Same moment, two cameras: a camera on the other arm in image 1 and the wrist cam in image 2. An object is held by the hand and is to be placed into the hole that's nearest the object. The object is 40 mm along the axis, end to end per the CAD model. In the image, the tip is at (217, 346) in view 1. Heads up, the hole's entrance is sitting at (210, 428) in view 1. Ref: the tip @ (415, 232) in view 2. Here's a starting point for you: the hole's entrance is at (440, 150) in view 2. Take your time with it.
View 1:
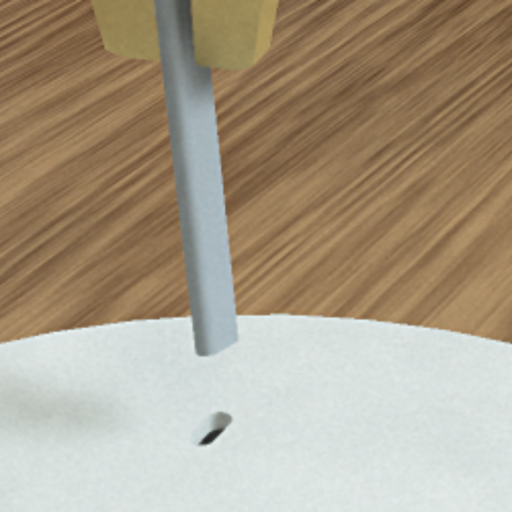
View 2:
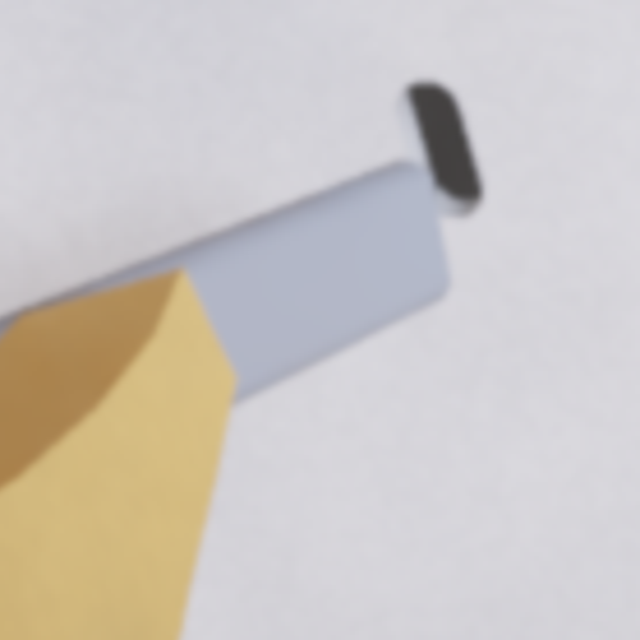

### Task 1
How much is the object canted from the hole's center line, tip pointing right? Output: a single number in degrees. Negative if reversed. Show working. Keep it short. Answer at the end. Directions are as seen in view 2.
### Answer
Tip at (415, 232)
10 mm back along its center line: (315, 277)
If it were straight, that would be at (366, 312)
The difference has a component of 49.1 px left
At about 21.67 px/mm, that's 49.1 / 21.67 = 2.3 mm
Its back end leans asin(2.3 / 10) = 13° that way, so its tip points right
Answer: 13
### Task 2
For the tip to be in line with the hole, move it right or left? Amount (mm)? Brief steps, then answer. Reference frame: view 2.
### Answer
Tip at (415, 232), hole at (440, 150)
Gap along the axis ≈ 12.5 mm
Pushed straight in, it lands at (468, 145)
Its miss has a component of 28.4 px right
Scale that way ≈ 18.79 px/mm
Offset = 28.4 / 18.79 = 1.5 mm
Answer: left, 1.5 mm
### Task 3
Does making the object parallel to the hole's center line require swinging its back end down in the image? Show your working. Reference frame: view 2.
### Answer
Tip at (415, 232)
10 mm back along its center line: (315, 277)
If it were straight, that would be at (366, 312)
The difference has a component of 31.5 px up in the image
At about 20.5 px/mm, that's 31.5 / 20.5 = 1.5 mm
Its back end leans asin(1.5 / 10) = 9° that way, so its tip points down in the image
Answer: yes
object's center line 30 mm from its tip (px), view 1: (188, 82)
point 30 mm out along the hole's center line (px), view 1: (199, 208)
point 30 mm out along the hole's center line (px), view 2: (292, 384)
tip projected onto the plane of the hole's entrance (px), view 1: (220, 431)
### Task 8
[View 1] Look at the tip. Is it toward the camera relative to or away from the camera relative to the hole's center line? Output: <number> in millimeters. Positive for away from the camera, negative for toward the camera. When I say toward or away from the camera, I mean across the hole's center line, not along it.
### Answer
-0.8
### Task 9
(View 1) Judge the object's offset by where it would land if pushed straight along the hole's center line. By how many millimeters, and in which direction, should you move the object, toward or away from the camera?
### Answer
0.8 mm away from the camera
